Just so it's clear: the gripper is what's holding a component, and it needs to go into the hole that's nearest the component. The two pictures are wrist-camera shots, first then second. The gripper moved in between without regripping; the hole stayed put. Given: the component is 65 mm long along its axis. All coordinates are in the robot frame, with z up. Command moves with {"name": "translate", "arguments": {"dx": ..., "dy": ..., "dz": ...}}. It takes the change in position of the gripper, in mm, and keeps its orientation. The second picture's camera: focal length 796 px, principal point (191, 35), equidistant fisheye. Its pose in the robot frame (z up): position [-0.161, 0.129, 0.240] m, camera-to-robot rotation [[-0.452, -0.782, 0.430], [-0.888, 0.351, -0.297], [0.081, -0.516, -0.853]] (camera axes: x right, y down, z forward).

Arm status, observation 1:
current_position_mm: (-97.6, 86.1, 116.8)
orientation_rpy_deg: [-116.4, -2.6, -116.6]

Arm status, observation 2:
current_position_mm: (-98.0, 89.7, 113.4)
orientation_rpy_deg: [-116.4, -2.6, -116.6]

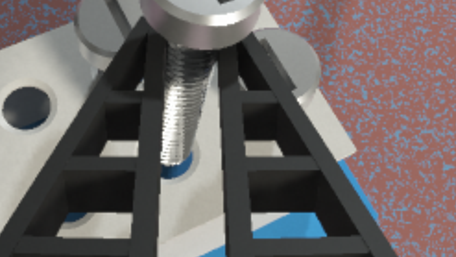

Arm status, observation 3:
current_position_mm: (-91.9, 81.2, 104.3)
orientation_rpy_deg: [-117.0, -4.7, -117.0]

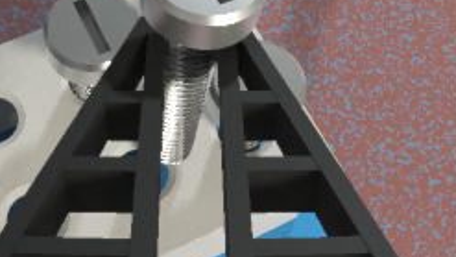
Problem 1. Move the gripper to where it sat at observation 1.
{"name": "translate", "arguments": {"dx": -5.7, "dy": 4.9, "dz": 12.5}}
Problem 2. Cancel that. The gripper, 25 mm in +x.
{"name": "translate", "arguments": {"dx": 25.0, "dy": 0.0, "dz": 0.0}}
